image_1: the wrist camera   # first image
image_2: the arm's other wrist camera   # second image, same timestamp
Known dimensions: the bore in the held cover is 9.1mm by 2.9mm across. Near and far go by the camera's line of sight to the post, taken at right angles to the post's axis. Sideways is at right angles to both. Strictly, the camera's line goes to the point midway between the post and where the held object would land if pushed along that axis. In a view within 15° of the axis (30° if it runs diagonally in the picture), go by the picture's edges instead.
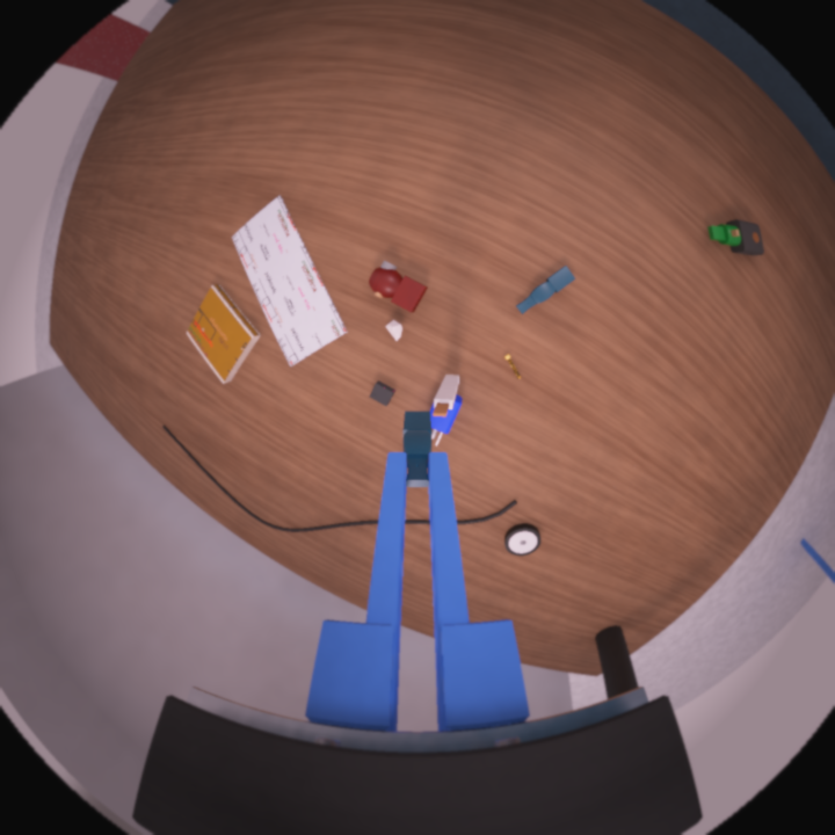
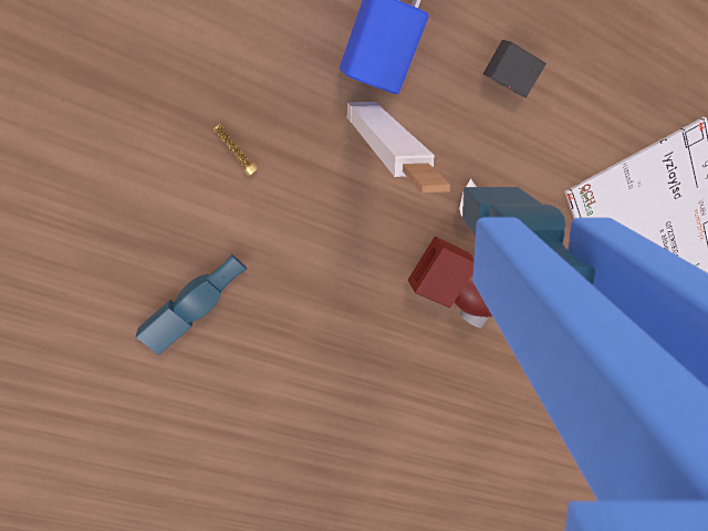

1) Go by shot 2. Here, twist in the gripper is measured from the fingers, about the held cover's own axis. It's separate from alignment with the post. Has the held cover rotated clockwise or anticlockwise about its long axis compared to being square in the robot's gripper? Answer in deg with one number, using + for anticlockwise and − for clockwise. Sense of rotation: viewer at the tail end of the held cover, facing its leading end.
0
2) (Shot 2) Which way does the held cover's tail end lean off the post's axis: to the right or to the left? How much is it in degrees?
10° left
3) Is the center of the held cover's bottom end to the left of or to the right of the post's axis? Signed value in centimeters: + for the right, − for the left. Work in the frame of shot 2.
1.24
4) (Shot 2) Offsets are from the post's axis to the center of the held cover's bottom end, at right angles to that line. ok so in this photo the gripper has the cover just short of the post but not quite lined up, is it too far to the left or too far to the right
too far to the right
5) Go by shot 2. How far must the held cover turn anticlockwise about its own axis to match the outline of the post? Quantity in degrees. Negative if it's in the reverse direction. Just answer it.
0
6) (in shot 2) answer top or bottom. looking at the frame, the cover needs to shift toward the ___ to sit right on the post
top
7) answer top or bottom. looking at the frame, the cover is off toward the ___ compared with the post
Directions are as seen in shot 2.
bottom
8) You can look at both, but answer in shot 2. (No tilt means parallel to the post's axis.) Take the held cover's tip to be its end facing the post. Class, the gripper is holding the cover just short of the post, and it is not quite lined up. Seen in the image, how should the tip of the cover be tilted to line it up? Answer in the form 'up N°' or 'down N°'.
up 8°
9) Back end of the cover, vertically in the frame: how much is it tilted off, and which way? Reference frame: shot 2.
8°, up
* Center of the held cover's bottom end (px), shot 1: [417, 417]
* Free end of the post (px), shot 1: [439, 414]
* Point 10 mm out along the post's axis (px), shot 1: [437, 419]
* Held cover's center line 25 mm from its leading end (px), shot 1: [417, 438]
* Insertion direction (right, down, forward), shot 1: [0.18, -0.32, 0.93]
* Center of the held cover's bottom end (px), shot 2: [490, 203]
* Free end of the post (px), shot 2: [436, 189]
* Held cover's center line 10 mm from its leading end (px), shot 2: [498, 211]
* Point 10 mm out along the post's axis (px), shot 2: [447, 201]
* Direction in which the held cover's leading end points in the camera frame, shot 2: [0.00, -0.31, 0.95]
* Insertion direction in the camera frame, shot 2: [-0.18, -0.43, 0.89]
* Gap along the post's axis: 1.13 cm
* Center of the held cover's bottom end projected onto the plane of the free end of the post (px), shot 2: [476, 190]
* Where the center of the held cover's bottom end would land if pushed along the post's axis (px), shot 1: [420, 412]
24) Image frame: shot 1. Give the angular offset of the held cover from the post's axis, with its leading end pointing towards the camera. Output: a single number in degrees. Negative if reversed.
4
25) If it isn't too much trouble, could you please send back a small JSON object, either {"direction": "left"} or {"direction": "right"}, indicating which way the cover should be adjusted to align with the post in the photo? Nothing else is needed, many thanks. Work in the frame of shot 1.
{"direction": "right"}
